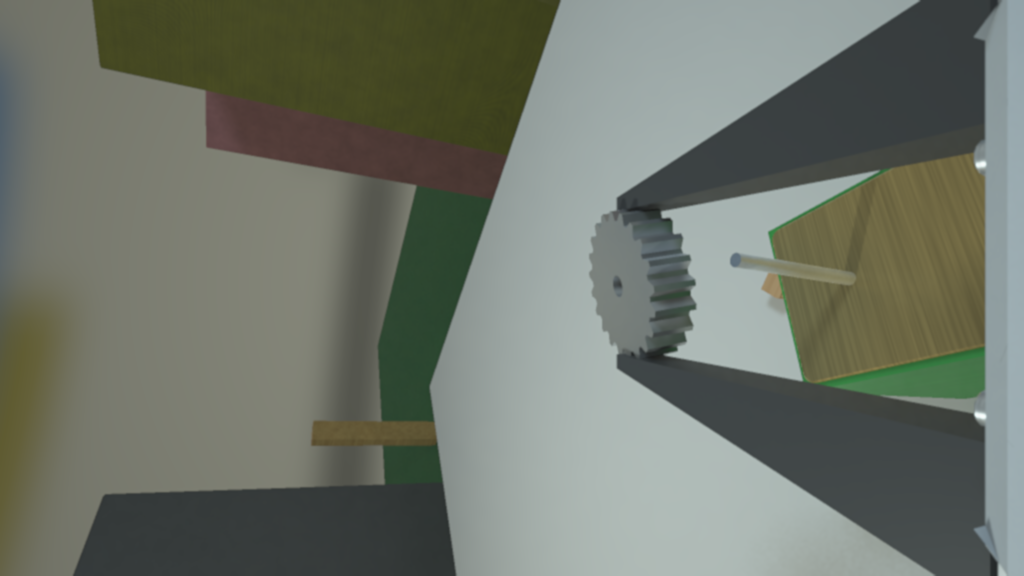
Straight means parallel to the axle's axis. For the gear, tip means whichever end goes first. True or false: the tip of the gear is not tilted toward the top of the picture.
False
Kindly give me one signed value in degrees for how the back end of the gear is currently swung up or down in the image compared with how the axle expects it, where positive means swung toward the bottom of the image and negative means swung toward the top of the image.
+15.6°
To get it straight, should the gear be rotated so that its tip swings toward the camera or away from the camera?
Away from the camera
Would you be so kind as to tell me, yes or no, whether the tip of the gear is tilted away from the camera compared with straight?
No
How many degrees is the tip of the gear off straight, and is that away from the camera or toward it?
7.3°, toward the camera
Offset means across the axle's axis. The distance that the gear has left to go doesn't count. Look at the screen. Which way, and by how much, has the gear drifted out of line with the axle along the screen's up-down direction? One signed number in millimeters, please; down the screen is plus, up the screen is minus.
+11 mm
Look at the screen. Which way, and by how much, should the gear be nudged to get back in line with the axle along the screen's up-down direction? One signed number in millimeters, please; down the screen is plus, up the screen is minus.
-11 mm
